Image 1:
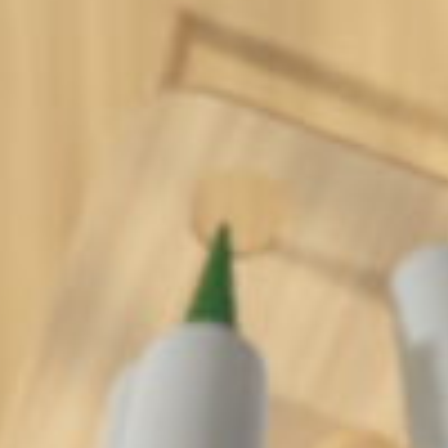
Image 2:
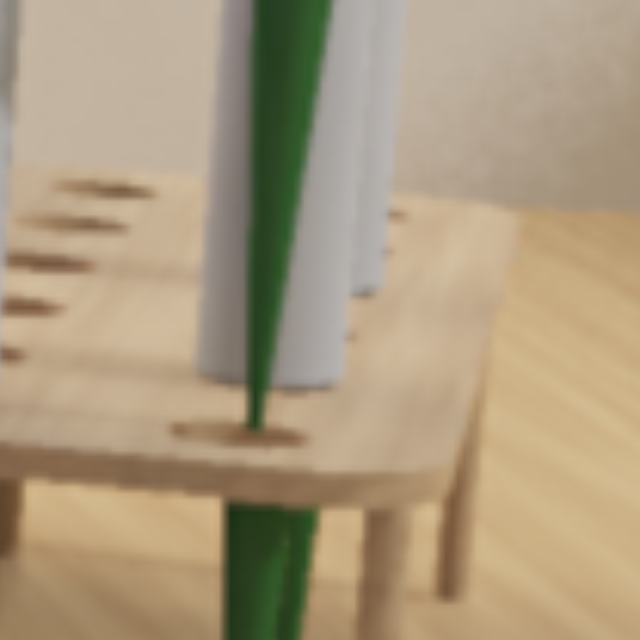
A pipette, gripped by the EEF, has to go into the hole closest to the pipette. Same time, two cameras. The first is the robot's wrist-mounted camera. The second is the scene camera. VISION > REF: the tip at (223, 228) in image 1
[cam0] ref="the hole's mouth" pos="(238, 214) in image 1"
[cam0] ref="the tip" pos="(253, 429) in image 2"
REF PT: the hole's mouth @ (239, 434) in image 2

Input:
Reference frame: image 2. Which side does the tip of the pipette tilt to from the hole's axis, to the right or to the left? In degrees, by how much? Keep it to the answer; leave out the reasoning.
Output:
left, 1°
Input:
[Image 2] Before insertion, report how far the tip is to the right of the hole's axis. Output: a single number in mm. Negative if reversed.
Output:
1
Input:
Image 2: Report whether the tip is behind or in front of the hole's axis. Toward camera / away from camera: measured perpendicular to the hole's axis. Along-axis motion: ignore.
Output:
behind
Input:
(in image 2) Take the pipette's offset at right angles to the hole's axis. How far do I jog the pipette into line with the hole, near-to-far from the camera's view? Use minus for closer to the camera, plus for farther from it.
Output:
-3 mm
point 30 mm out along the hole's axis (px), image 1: (232, 291)
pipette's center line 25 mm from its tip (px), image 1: (215, 291)
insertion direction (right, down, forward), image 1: [0.01, -0.43, 0.90]
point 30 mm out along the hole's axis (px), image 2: (261, 140)
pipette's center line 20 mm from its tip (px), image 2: (271, 234)
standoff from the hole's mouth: 0 mm
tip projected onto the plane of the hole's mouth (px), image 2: (253, 430)
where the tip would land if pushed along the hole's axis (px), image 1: (223, 228)
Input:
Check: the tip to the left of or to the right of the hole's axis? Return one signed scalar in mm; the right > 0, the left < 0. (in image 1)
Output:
-2
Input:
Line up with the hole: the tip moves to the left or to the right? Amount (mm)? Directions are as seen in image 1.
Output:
right, 2 mm
